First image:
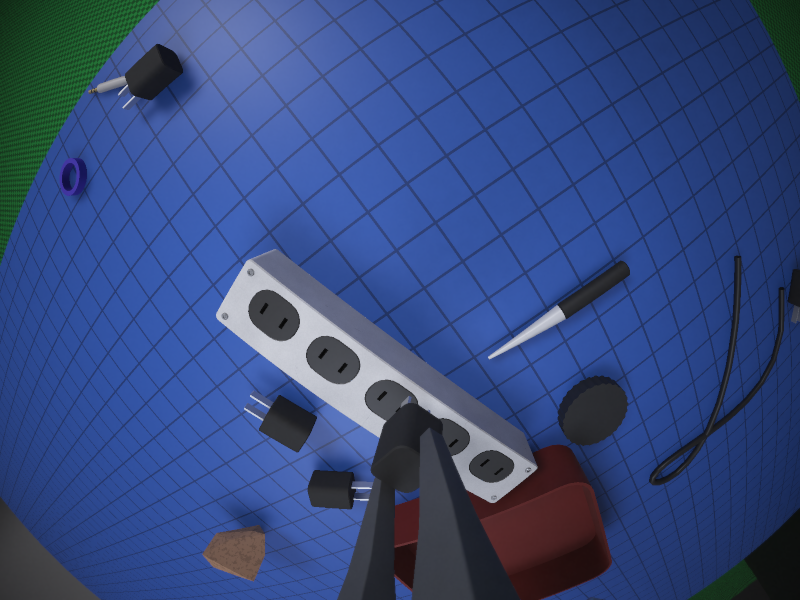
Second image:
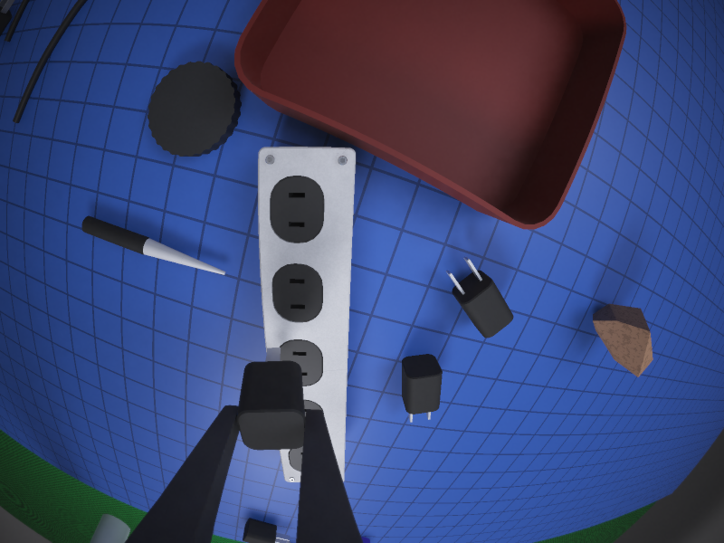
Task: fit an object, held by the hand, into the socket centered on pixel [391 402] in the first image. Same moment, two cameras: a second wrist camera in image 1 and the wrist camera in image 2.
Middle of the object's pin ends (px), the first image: [416, 406]
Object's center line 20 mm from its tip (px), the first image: [411, 431]
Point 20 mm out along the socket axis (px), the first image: [388, 423]
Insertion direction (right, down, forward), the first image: [0.04, -0.28, 0.96]
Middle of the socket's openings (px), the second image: [300, 364]
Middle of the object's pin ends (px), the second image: [275, 359]
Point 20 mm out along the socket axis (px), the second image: [296, 388]
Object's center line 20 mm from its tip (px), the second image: [273, 386]
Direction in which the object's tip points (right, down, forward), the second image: [-0.19, -0.35, 0.92]
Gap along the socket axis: 9.0 mm
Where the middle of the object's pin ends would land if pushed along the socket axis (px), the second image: [277, 349]
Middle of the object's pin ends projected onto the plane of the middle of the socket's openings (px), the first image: [416, 397]
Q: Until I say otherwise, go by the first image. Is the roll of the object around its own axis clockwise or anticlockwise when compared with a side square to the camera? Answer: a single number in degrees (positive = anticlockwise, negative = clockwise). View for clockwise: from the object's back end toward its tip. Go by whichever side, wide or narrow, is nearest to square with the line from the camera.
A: -31
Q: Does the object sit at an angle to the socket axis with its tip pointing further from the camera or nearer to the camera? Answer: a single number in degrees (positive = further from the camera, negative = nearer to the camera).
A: -4
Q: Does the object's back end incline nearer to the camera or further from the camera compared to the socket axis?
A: Further
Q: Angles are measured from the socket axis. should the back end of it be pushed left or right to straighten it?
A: right
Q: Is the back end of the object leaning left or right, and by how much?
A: Left, 6°
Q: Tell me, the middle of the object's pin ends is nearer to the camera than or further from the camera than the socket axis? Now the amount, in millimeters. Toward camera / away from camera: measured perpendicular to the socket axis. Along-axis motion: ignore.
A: 4.0 mm nearer
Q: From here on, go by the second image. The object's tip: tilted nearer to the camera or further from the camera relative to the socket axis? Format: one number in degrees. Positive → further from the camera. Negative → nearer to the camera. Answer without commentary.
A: -1
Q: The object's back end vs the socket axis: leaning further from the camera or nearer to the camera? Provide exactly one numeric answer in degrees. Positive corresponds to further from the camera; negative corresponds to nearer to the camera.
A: +1
